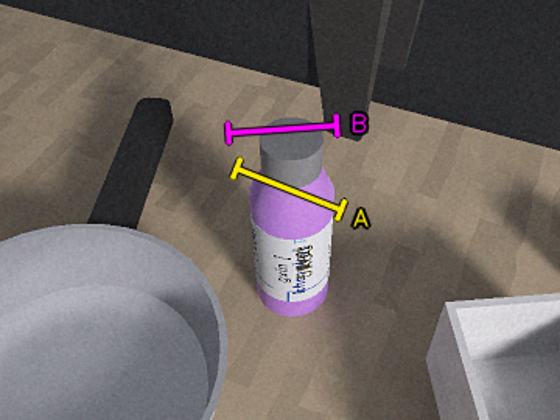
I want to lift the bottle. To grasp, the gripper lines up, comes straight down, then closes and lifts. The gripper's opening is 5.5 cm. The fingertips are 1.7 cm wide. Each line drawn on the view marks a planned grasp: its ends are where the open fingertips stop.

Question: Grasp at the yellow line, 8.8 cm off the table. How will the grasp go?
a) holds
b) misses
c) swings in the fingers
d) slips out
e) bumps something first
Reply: a
